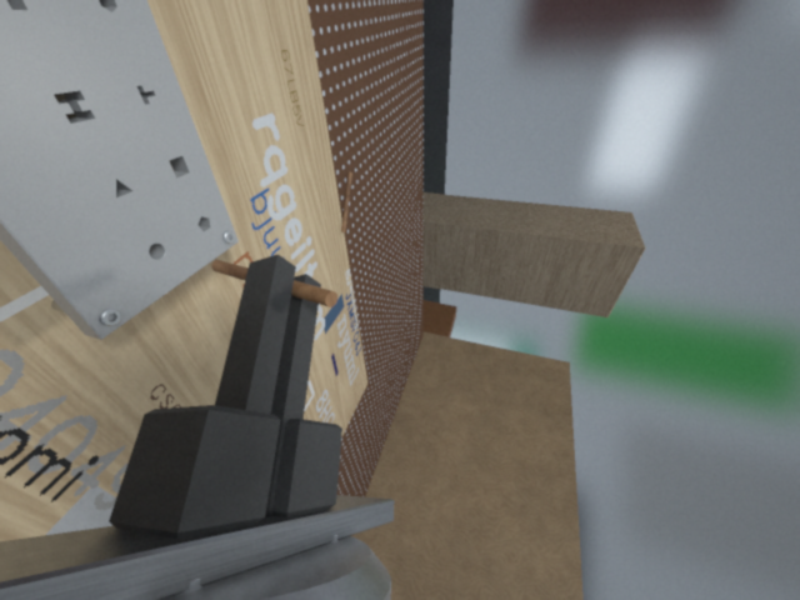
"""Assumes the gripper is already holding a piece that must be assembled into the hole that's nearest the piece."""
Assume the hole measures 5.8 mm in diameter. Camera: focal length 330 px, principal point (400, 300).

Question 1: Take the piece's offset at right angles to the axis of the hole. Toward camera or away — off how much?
2.4 mm toward the camera.

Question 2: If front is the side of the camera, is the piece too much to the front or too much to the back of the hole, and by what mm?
Too much to the front, 2.4 mm.

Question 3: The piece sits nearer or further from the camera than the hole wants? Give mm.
Nearer, 2.4 mm.

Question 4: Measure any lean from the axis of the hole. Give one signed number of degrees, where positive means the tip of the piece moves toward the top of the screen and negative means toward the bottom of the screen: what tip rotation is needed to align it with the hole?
-3

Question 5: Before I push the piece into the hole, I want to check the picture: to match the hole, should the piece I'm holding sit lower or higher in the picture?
higher

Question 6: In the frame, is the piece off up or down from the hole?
down

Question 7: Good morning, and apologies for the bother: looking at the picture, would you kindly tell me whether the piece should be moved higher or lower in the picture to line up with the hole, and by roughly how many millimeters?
Higher, by 1.1 mm

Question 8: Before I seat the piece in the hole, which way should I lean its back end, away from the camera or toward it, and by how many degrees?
Away from the camera, by 17 degrees.

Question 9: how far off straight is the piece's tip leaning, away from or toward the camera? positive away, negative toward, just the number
+17°
